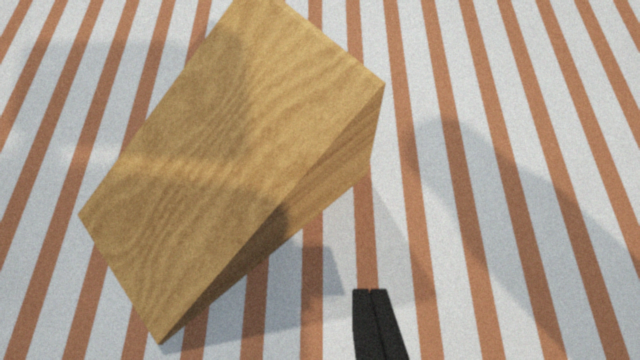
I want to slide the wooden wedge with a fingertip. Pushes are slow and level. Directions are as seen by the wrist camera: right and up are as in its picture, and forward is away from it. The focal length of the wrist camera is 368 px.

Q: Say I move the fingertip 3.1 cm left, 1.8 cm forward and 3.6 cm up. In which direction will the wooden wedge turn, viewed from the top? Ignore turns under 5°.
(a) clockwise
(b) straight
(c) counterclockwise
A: b
